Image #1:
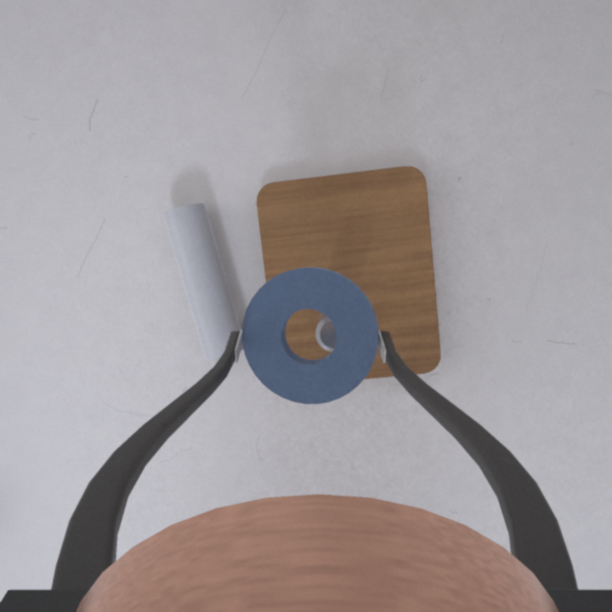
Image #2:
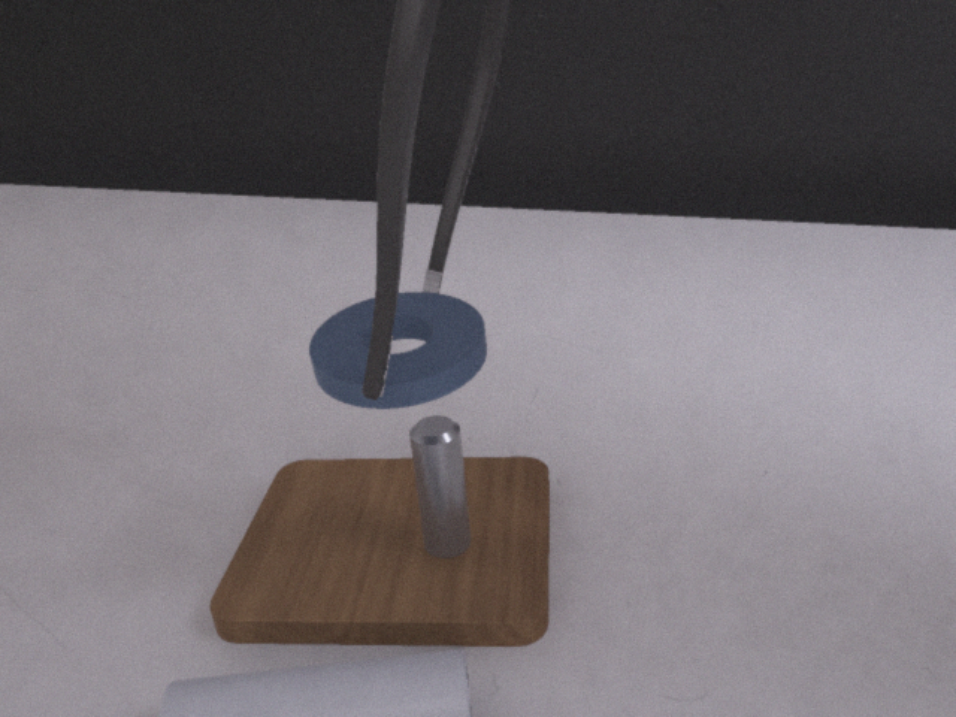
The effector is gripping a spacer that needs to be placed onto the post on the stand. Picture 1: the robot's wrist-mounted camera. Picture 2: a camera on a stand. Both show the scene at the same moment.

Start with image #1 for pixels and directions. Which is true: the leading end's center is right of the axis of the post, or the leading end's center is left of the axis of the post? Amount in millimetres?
8.6 mm left

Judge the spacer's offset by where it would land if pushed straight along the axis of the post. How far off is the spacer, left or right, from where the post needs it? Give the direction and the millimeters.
8.6 mm left

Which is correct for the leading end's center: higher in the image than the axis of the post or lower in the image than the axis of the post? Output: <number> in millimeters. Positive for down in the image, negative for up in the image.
-5.2

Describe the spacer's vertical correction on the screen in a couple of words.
Move it down

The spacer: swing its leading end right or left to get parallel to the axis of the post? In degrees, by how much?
6 degrees left

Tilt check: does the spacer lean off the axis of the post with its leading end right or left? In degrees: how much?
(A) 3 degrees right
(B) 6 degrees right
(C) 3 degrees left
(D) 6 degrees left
B
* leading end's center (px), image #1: [311, 333]
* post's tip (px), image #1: [333, 334]
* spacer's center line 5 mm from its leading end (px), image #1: [309, 335]
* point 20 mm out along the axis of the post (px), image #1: [333, 342]
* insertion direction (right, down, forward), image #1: [0.06, -0.11, 0.99]
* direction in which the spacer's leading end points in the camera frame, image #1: [0.17, -0.11, 0.98]
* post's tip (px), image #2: [434, 425]
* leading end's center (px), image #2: [401, 357]
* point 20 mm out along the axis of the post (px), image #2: [428, 372]
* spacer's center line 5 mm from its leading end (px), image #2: [398, 343]
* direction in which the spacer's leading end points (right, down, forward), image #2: [0.09, 0.83, 0.54]
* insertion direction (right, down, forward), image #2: [0.07, 0.89, 0.46]
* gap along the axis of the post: 29.5 mm
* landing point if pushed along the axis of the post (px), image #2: [411, 439]
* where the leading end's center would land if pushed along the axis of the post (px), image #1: [315, 322]

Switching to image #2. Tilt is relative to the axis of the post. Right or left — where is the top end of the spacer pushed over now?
It is pushed over to the left.
